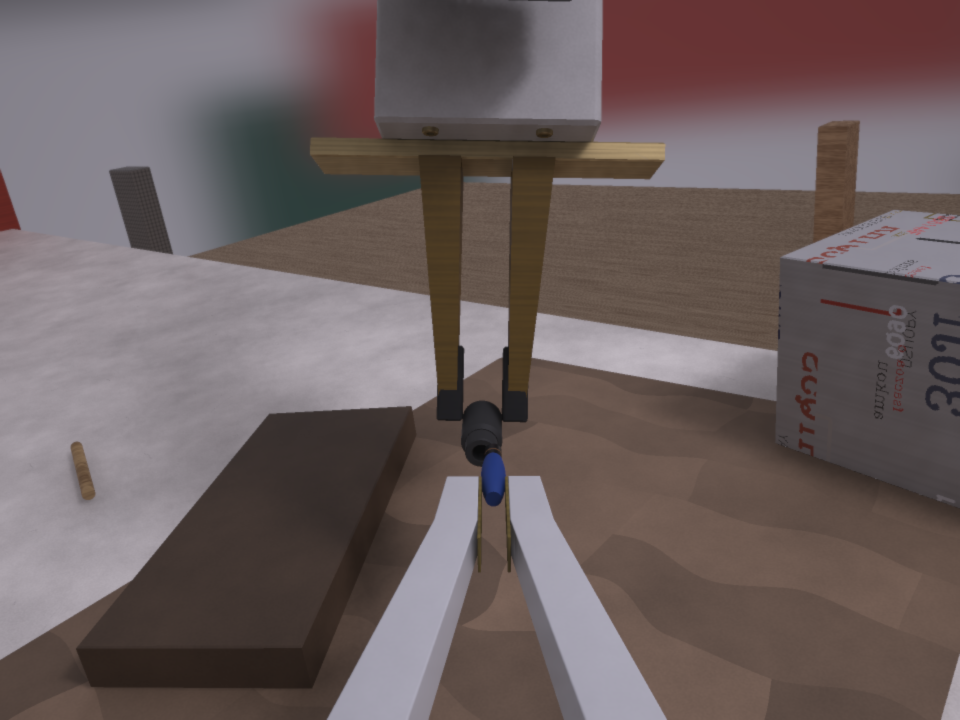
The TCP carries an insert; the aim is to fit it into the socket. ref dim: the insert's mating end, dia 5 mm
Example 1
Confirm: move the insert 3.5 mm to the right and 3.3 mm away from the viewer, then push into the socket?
Not yet. That move goes the wrong way. Tilt the insert's back end 3° away from the viewer, pivoting on its tip. Shift the insert 3.5 mm to the left and 3.3 mm away from the viewer. Then guide it straight in.
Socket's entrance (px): [481, 453]
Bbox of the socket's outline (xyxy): [472, 445, 490, 461]
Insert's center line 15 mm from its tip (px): [493, 475]
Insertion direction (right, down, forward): [0.02, -0.38, 0.92]
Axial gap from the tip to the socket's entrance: 4.2 mm
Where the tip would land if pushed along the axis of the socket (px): [493, 443]
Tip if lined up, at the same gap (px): [481, 460]
